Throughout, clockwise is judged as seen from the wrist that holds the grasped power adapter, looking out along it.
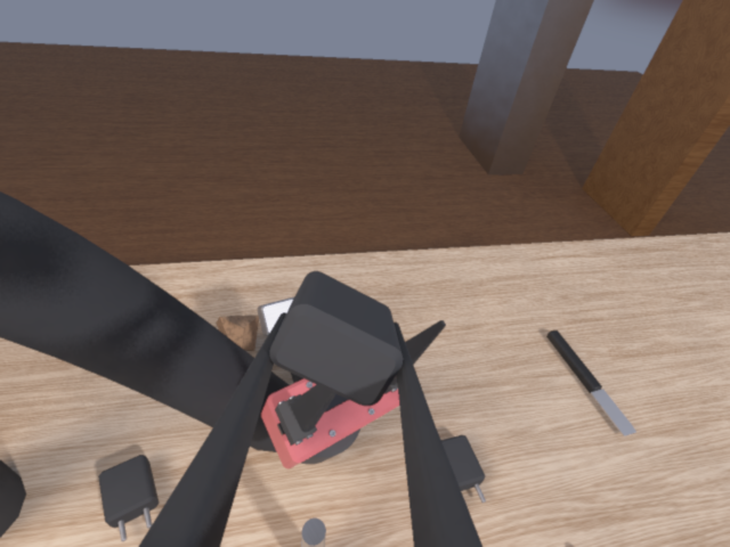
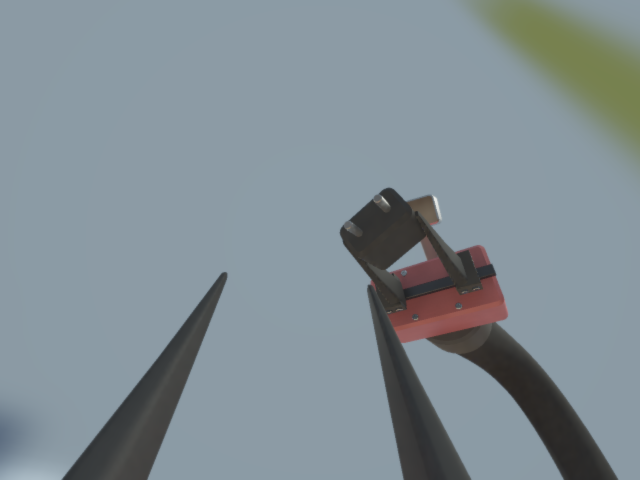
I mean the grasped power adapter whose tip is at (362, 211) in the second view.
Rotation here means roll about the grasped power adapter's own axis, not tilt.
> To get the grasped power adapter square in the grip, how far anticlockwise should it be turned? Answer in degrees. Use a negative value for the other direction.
+22.9
